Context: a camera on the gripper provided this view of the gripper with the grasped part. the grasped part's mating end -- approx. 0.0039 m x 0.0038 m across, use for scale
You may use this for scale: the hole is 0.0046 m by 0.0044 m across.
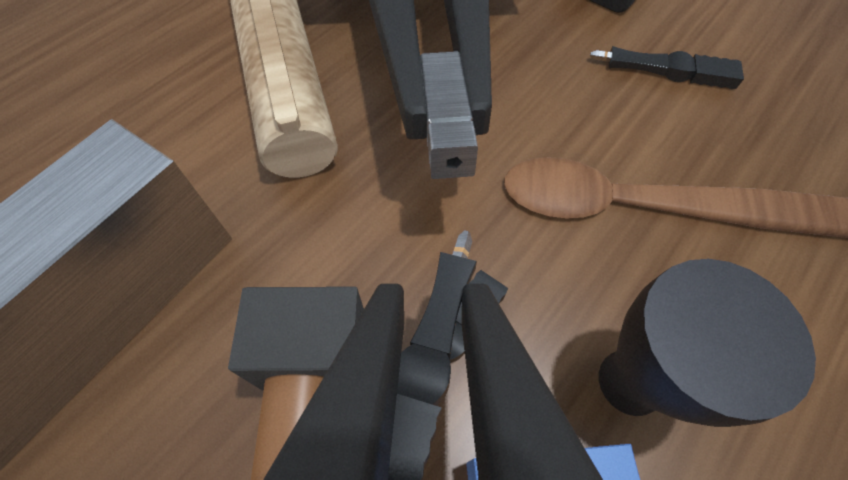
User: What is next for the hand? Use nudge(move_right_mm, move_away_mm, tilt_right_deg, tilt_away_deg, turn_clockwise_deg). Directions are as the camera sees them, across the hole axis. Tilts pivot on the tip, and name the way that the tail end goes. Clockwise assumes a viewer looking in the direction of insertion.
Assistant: nudge(-0.6, -1.1, 22, 2, 0)
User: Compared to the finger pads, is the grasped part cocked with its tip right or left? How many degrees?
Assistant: Right, 17°
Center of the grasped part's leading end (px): [466, 232]
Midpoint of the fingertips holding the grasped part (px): [432, 305]
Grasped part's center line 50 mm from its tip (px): [407, 426]
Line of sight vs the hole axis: 48°
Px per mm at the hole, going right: 3.5
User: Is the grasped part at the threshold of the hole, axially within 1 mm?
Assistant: No
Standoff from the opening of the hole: 23.6 mm
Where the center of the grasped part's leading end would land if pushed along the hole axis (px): [456, 165]
